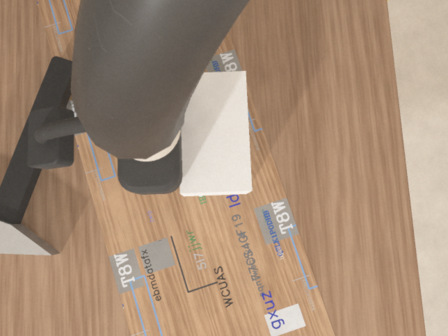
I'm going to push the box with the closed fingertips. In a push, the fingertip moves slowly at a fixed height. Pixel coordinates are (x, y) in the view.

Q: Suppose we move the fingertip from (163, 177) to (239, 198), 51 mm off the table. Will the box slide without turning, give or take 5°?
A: No

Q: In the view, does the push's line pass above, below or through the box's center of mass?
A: Below it
